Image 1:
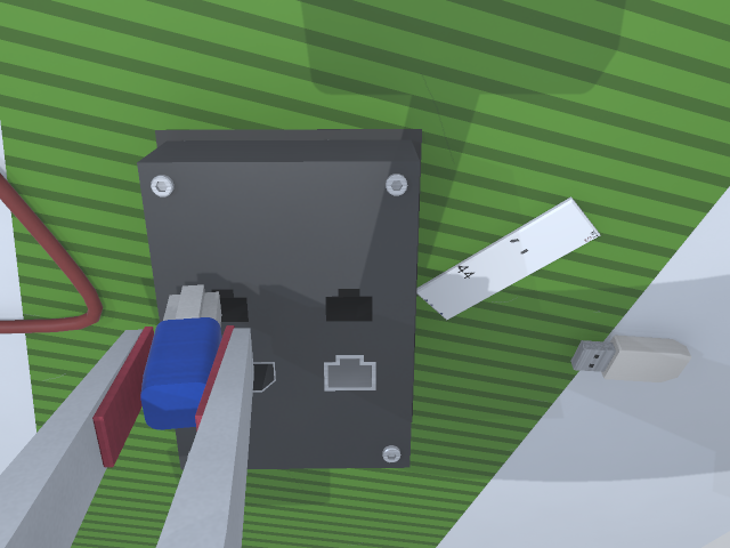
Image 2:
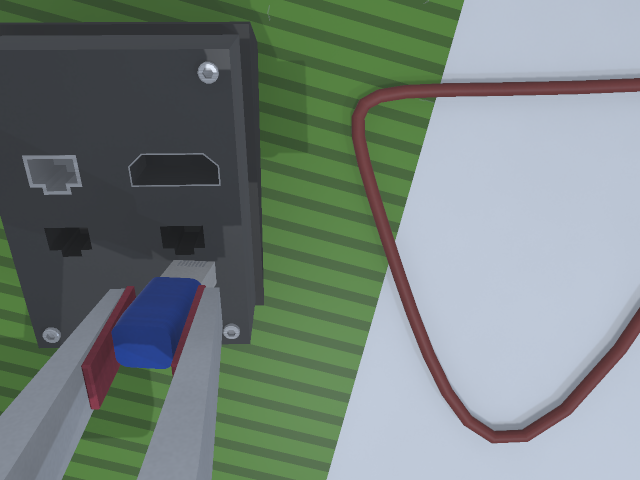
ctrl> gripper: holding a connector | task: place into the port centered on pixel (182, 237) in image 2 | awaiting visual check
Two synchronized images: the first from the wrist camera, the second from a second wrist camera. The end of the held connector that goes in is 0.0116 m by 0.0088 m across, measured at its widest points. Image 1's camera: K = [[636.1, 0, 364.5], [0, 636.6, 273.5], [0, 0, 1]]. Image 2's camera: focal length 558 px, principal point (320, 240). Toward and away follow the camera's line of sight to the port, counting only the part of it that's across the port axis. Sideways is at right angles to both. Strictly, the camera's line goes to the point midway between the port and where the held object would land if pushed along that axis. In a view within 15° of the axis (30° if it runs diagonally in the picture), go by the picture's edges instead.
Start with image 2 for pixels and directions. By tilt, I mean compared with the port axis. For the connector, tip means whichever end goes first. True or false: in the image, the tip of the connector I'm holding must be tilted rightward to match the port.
False

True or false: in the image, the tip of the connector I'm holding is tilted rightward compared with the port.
True

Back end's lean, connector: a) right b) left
b

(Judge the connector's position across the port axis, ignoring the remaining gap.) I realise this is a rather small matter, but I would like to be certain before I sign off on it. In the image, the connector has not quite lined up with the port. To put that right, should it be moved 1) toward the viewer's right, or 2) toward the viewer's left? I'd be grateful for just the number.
2

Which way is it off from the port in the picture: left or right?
Right

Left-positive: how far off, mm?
-6.5 mm

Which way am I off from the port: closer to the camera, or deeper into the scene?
Deeper into the scene.

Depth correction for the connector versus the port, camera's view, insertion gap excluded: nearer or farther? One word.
nearer

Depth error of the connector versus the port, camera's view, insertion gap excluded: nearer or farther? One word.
farther

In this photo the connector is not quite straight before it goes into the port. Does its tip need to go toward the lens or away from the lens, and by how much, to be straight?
Toward the lens, 2°

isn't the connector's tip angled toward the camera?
no

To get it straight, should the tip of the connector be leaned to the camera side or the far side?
Lean it 2° to the camera side.
